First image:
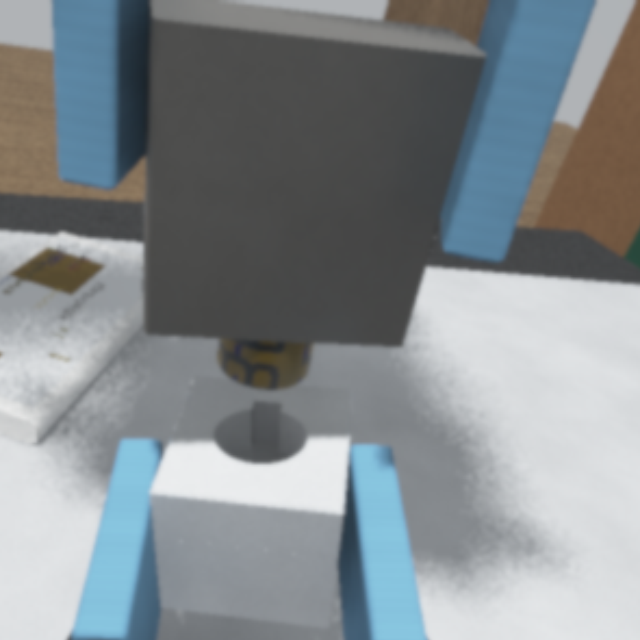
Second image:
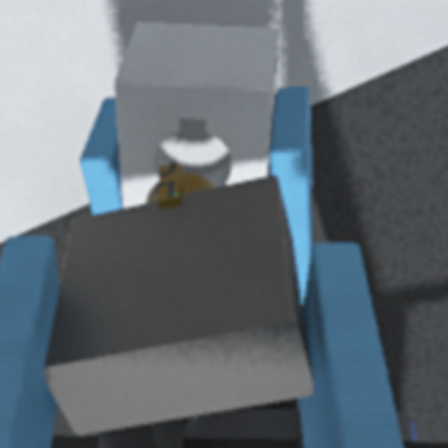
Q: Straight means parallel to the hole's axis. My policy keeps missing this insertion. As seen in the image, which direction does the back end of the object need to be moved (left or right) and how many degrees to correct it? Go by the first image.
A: Left, 6 degrees
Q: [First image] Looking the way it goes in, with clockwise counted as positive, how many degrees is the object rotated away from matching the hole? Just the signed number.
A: -15
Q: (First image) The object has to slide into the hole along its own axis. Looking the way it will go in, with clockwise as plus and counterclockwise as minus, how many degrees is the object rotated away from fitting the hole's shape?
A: -15°
